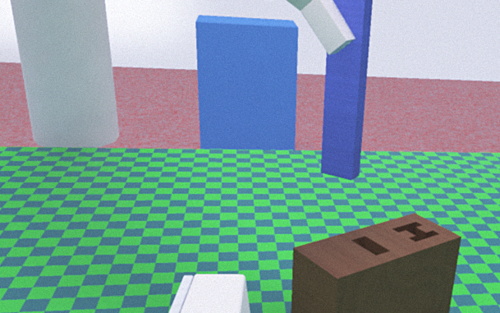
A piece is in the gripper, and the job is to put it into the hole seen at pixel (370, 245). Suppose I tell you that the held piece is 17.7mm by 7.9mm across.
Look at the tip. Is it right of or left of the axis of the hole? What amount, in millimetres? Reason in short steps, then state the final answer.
Tip at (339, 174), hole at (370, 245)
Gap along the axis ≈ 26.9 mm
Pushed straight in, it lands at (336, 223)
Its miss has a component of 35.2 px left
Scale that way ≈ 1.99 px/mm
Offset = 35.2 / 1.99 = 17.7 mm
=> left, 17.7 mm
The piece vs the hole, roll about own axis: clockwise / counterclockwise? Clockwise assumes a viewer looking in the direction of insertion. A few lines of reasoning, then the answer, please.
Across its tip, its midline runs from (325, 171) to (354, 178)
Matched to the hole, that would run from (329, 169) to (350, 180)
So it's rolled about 24° counterclockwise
=> counterclockwise
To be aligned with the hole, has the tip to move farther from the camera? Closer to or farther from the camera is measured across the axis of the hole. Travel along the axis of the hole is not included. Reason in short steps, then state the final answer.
Tip at (339, 174), hole at (370, 245)
Gap along the axis ≈ 26.9 mm
Pushed straight in, it lands at (336, 223)
Its miss has a component of 19.0 px farther from the camera
Scale that way ≈ 0.86 px/mm
Offset = 19.0 / 0.86 = 22.1 mm
=> no
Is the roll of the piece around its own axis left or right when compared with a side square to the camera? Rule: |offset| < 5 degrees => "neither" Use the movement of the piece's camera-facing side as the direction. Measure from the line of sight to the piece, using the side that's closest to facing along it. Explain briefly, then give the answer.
Across its tip, its midline runs from (325, 171) to (354, 178)
Square to the camera, that would run from (323, 173) to (356, 176)
So it's rolled about 27° left
=> left
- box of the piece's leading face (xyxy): [322, 169, 357, 180]
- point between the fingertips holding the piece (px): (350, 45)
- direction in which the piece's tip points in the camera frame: [-0.08, 0.90, 0.42]
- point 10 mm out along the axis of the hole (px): (372, 226)
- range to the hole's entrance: 29.2 cm
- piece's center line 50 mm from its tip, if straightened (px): (346, 73)
